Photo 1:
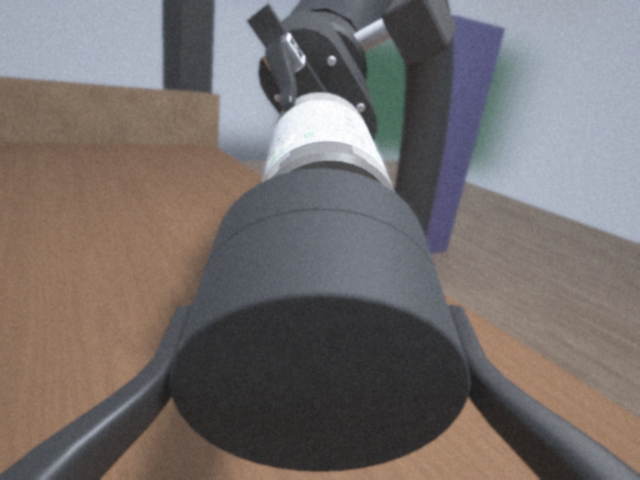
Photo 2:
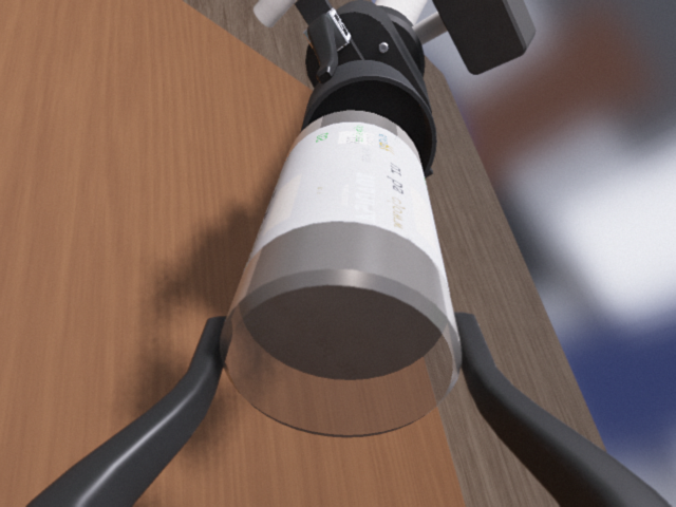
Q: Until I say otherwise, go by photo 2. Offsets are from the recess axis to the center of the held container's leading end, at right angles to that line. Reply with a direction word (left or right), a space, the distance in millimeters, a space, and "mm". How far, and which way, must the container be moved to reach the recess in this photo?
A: right 7.5 mm
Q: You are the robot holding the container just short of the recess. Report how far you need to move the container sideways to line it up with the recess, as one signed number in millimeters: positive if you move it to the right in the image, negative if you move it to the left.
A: +7.5 mm
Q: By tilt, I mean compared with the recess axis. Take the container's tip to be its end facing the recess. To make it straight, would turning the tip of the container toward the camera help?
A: No
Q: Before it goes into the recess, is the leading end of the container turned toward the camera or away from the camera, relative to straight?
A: toward
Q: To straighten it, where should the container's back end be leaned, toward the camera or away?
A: It should be leaned toward the camera.
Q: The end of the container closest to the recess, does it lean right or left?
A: It leans right.
